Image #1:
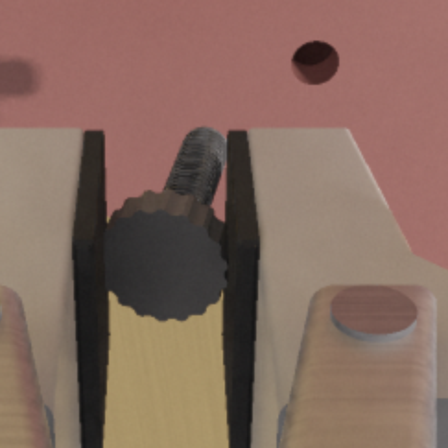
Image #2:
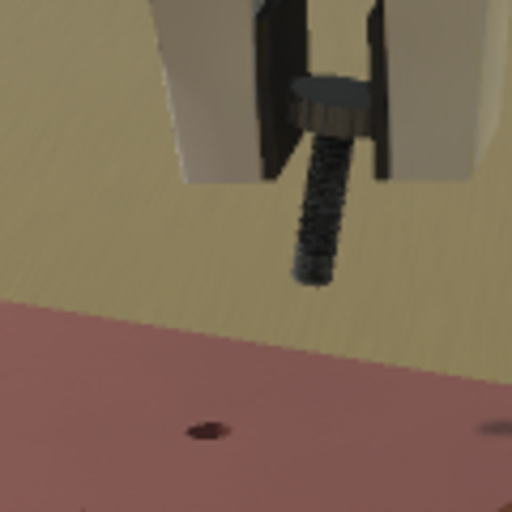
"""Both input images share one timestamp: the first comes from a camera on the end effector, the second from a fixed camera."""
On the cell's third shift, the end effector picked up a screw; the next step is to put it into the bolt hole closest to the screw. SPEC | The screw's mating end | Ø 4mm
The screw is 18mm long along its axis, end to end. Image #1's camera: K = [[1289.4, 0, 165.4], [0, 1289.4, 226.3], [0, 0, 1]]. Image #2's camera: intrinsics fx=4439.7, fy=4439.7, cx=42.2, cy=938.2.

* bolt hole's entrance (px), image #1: (315, 63)
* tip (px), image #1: (206, 146)
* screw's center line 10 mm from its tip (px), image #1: (183, 208)
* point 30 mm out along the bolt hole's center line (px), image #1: (355, 237)
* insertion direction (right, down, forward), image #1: [0.00, -0.53, 0.85]
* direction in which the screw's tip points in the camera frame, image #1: [0.20, -0.52, 0.83]
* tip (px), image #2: (311, 279)
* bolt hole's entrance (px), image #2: (209, 431)
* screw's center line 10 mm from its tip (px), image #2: (327, 177)
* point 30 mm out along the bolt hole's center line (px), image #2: (190, 124)
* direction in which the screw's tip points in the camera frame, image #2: [-0.12, 0.87, 0.48]
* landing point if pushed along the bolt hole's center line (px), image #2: (318, 429)
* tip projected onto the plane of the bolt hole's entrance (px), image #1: (201, 70)
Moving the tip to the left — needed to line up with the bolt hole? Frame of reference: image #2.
yes
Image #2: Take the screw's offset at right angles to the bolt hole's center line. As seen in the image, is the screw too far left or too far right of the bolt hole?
Too far right
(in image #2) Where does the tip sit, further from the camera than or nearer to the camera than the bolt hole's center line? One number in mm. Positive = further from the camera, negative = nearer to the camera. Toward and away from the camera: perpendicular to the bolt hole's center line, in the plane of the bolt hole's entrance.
-1.4
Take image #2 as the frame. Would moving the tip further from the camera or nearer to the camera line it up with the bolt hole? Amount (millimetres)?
1.4 mm further
